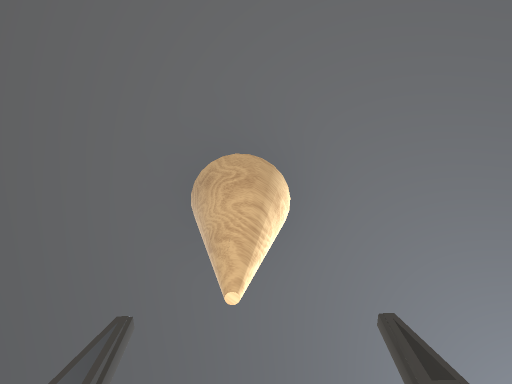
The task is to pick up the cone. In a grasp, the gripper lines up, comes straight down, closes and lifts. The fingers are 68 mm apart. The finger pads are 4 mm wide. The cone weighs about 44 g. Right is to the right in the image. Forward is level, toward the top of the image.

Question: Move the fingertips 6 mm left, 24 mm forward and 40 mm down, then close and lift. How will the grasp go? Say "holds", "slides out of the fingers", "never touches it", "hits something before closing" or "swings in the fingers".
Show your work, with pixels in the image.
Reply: Open fingertips: (144, 192) and (333, 190)
Their height above the table: 62 mm
Way in: clear.
Between the pads: nothing. They close 17 mm to the side of it.
Answer: never touches it
